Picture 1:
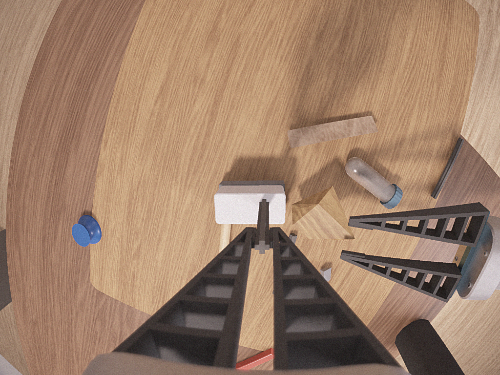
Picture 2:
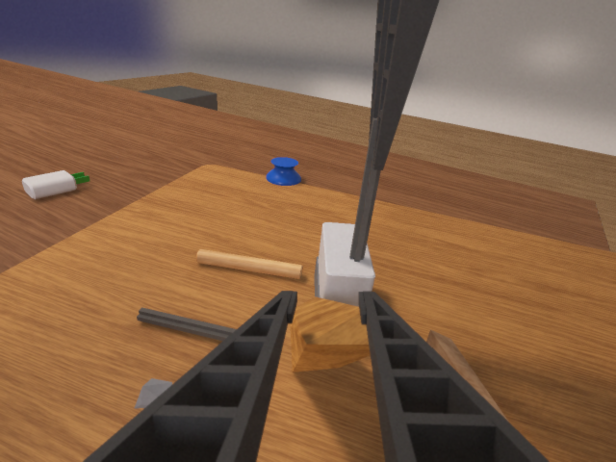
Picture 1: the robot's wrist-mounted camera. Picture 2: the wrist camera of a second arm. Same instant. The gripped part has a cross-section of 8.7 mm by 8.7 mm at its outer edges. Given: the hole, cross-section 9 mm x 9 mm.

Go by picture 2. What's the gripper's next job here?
It's lined up and straight, so slide it straight in.
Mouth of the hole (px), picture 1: (264, 203)
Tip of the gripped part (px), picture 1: (264, 204)
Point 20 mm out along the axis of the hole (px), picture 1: (263, 210)
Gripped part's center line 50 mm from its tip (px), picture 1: (263, 224)
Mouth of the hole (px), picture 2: (356, 258)
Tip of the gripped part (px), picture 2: (356, 256)
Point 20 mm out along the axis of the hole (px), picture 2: (361, 231)
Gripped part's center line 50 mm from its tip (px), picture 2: (369, 184)
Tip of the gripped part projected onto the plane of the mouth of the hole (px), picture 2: (356, 257)
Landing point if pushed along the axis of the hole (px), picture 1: (264, 203)
